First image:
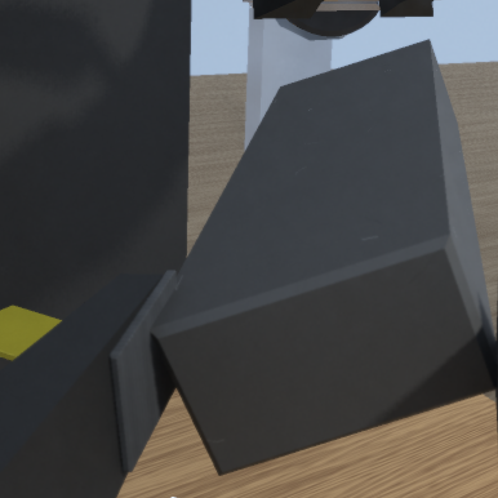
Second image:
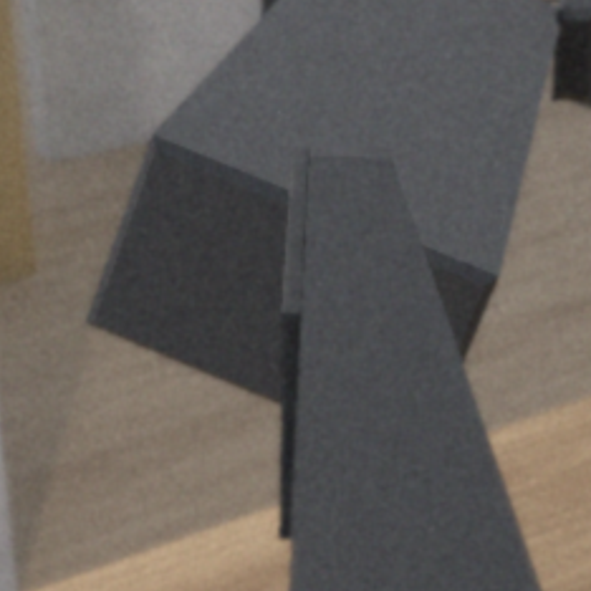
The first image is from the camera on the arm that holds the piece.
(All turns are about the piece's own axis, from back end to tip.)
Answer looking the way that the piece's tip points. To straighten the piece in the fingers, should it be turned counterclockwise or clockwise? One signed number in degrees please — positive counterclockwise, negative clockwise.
-19
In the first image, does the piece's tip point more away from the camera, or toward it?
away
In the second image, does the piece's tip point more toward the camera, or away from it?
toward
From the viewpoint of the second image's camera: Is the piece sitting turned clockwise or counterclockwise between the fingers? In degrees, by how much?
clockwise, 19 deg
